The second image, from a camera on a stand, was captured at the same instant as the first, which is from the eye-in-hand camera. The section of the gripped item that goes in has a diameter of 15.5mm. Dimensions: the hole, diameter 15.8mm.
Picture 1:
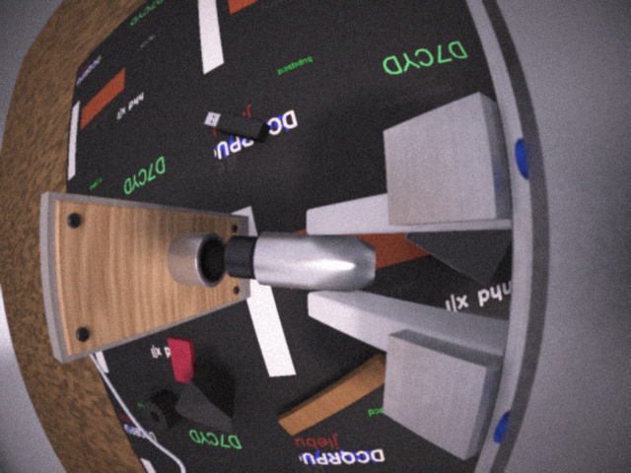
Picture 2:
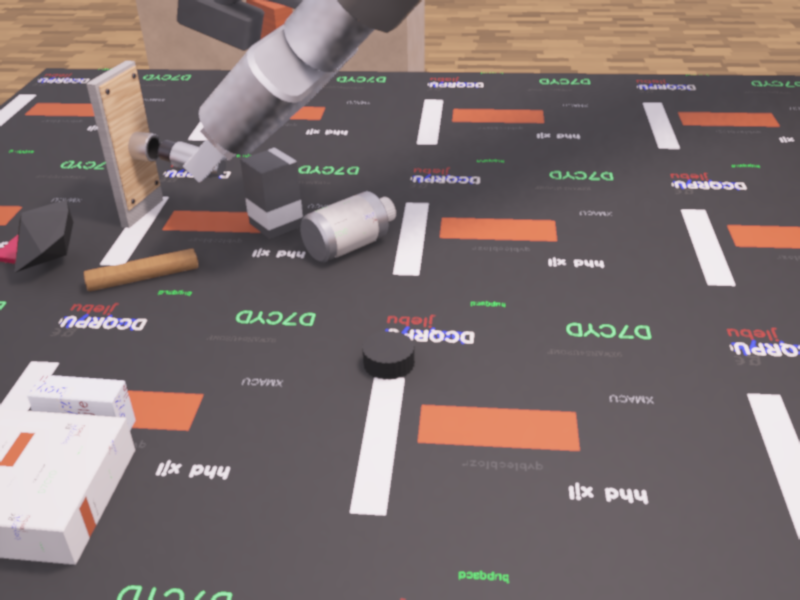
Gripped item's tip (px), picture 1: (228, 255)
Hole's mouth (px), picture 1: (213, 260)
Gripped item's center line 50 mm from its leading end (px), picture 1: (367, 264)
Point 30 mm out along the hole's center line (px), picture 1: (286, 261)
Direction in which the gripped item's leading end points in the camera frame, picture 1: [-0.99, -0.04, 0.16]
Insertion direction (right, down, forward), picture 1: [-0.96, 0.02, 0.28]
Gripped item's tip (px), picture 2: (162, 149)
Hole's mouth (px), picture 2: (153, 147)
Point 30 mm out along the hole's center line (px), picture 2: (188, 153)
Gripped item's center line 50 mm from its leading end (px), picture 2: (218, 167)
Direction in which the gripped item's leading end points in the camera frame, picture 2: [-0.91, -0.31, 0.27]
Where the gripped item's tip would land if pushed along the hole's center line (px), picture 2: (154, 148)
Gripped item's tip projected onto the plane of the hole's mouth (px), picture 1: (214, 255)
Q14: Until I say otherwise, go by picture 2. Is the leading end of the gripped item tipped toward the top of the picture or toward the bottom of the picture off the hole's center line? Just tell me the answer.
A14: Up
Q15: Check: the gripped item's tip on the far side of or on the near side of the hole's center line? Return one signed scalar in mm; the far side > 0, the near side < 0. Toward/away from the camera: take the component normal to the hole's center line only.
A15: 2
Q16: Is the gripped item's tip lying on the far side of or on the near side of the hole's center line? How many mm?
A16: Far side, 2 mm
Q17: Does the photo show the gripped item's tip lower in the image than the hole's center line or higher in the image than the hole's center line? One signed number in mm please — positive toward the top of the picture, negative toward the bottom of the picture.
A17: 0
